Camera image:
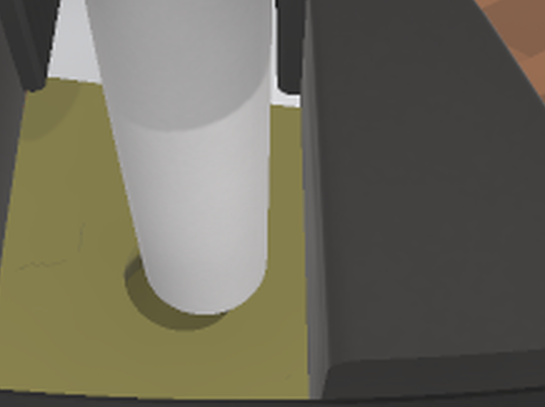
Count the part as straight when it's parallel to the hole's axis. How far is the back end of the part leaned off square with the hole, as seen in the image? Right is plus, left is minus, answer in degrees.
-11°
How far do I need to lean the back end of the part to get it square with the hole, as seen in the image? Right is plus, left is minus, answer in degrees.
11°
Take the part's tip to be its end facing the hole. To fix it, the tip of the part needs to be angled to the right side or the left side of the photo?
It needs to be angled to the left side.
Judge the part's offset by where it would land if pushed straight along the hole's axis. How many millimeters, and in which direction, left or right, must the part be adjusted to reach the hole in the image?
2.6 mm, left
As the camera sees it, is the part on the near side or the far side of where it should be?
the near side
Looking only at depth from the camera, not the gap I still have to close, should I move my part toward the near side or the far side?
Toward the far side.
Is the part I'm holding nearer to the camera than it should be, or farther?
It's nearer than it should be.
